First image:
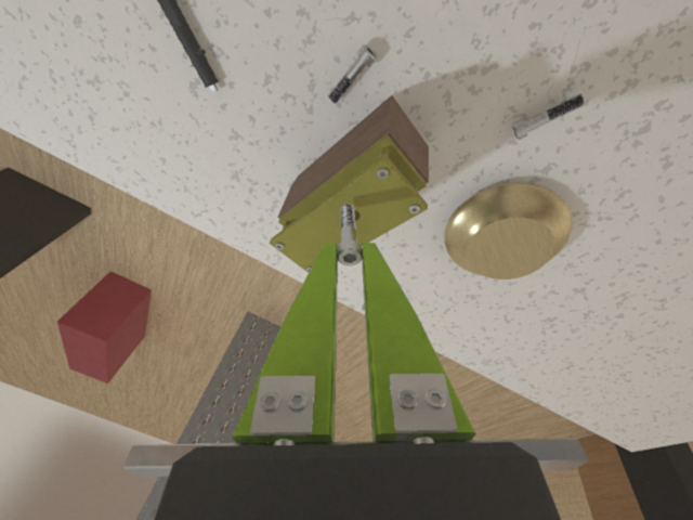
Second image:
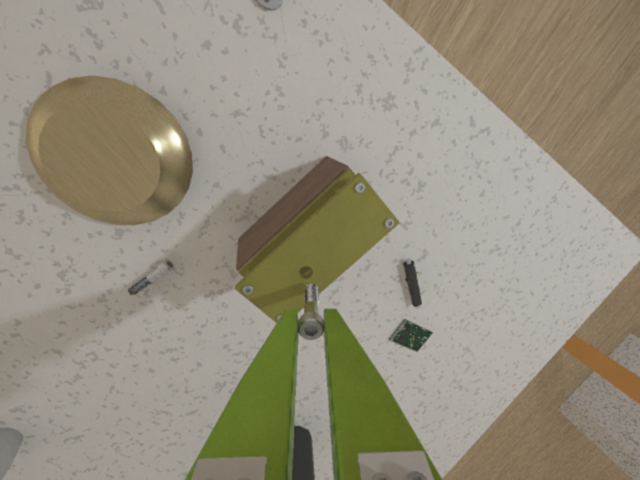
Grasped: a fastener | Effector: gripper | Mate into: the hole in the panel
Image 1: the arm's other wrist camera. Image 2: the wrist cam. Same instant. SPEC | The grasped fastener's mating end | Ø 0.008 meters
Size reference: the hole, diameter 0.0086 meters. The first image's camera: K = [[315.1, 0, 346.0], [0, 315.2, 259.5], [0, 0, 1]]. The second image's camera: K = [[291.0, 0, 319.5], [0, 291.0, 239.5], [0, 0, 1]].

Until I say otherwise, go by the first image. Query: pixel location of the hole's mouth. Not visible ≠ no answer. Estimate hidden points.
[353, 215]

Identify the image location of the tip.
[347, 209]

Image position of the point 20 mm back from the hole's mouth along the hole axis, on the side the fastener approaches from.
[349, 237]

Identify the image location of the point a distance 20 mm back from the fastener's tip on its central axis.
[348, 231]

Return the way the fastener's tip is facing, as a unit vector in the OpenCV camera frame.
[-0.03, -0.71, 0.71]

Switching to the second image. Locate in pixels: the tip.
[311, 289]

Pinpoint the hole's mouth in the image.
[305, 272]

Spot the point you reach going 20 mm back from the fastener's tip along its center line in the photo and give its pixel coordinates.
[311, 307]

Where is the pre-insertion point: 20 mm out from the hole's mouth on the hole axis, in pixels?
[310, 288]

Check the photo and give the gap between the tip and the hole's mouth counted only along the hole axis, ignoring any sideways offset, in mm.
5.4

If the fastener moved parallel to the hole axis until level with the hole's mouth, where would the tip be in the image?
[310, 285]

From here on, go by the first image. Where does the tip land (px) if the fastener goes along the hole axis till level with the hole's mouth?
[348, 203]

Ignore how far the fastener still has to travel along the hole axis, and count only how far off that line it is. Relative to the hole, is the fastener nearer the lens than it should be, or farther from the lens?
Nearer

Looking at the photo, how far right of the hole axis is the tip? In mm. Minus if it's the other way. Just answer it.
-4.1

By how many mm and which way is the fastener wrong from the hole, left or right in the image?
4.1 mm left

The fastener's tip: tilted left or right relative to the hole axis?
left

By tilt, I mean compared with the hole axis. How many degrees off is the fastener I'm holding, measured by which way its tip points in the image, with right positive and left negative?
-8°

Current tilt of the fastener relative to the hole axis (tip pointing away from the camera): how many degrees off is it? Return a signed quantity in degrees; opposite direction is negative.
2

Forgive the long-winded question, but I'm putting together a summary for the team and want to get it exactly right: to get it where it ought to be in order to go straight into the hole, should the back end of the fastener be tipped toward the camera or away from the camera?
Away

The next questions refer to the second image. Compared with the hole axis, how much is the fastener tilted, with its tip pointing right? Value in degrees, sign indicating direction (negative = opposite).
9

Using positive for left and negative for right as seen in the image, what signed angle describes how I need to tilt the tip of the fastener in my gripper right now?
9°
